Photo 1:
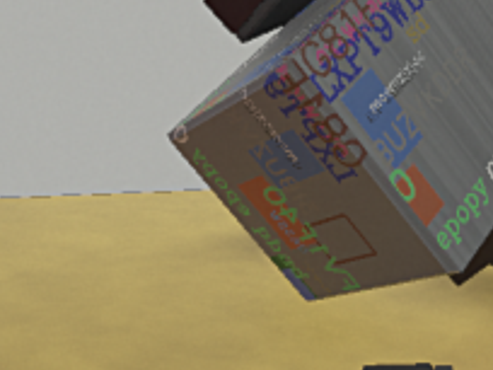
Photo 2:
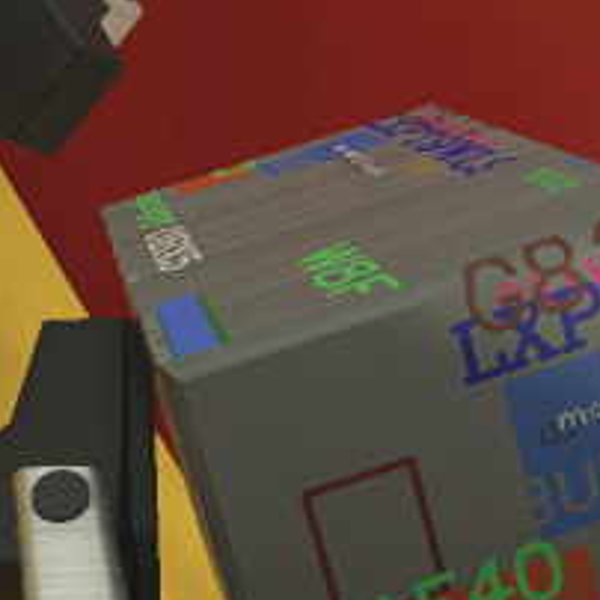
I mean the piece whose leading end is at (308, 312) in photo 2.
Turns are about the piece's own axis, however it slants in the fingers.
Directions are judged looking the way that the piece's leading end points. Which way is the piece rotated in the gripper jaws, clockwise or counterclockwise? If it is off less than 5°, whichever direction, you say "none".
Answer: counterclockwise
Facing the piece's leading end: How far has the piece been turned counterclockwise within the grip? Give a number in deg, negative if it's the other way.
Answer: -15
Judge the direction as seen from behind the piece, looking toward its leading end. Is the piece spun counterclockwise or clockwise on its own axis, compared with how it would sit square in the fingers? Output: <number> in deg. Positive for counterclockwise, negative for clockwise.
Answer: +15
